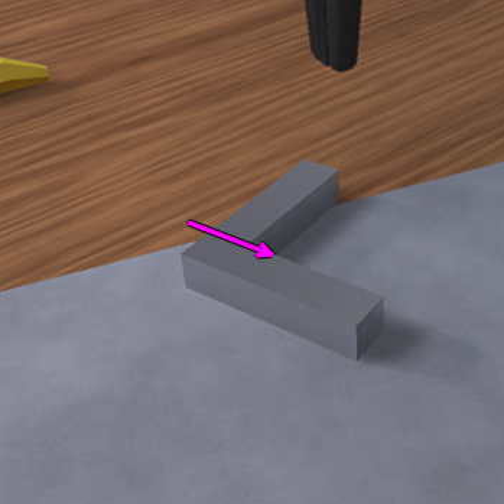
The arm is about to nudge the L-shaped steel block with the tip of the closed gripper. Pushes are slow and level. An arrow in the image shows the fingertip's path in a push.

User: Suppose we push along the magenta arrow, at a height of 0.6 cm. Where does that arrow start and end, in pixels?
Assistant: From (189, 222) to (270, 254)

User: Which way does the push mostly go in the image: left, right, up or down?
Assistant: right

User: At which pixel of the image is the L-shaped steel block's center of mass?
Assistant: (279, 254)

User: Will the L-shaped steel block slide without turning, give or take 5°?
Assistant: Yes
